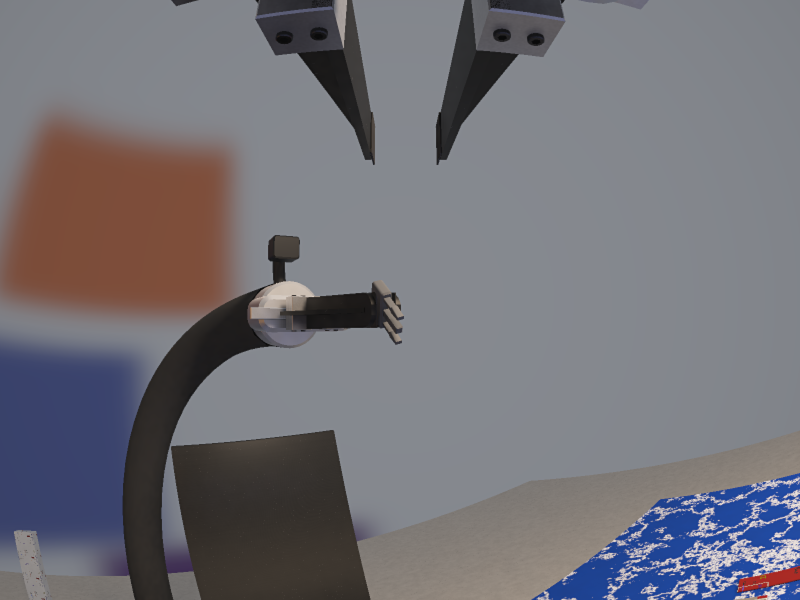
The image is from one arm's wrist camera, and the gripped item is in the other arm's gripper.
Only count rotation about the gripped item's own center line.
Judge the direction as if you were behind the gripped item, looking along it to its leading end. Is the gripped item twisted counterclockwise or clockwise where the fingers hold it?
clockwise
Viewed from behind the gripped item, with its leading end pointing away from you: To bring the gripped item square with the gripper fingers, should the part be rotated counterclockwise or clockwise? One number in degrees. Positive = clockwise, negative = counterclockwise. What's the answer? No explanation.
-18
